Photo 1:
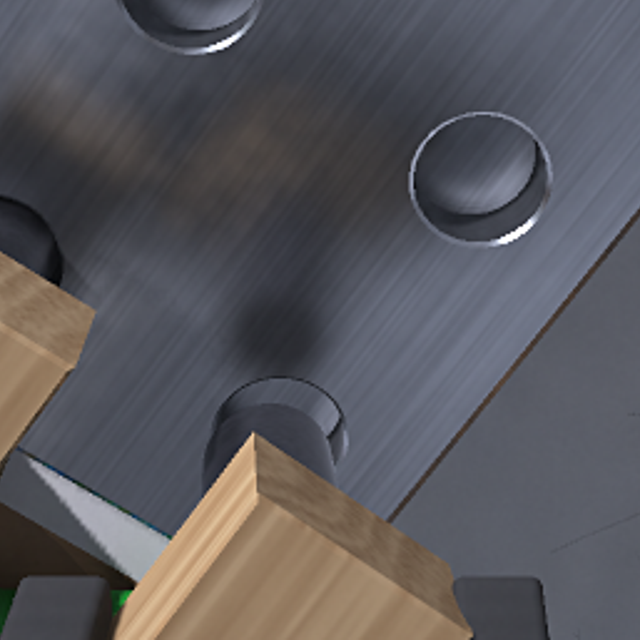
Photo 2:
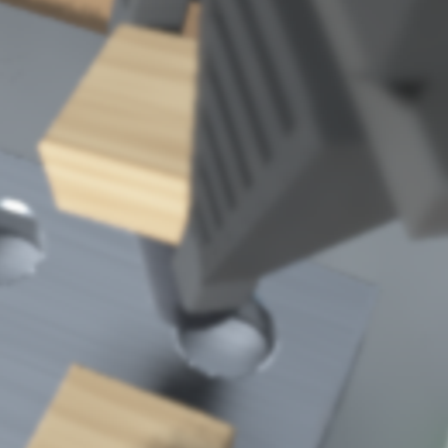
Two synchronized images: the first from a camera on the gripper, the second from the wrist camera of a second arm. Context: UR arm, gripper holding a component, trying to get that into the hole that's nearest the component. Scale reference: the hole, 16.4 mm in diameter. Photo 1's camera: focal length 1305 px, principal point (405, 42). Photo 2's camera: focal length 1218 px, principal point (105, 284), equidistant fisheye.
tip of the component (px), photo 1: (267, 465)

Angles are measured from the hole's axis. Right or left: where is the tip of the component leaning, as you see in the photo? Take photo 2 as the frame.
right

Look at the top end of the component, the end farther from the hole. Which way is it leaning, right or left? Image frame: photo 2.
Left
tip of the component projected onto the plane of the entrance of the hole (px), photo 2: (193, 341)
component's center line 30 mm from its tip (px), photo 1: (278, 604)
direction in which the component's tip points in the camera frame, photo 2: [0.17, 0.57, 0.80]

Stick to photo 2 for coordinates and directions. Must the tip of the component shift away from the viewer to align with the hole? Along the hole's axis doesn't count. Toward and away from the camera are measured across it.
yes

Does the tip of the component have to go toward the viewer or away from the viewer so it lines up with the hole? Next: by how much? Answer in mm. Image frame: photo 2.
away, 3 mm
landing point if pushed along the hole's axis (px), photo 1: (272, 397)
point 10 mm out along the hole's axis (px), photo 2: (231, 297)
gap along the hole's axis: 15 mm
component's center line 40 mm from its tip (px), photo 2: (161, 107)
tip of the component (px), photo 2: (198, 290)
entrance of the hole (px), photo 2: (227, 330)
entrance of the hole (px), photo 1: (279, 439)
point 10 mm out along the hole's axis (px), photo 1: (276, 484)

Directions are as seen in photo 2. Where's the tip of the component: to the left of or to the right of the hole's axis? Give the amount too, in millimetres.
left, 5 mm

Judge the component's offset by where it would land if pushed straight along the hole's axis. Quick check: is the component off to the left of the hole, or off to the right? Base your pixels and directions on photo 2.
It's off to the left.

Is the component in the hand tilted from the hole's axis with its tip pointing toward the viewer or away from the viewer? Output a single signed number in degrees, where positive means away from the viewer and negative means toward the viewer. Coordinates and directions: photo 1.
9

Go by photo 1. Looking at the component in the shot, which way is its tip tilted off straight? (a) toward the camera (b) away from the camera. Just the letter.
b
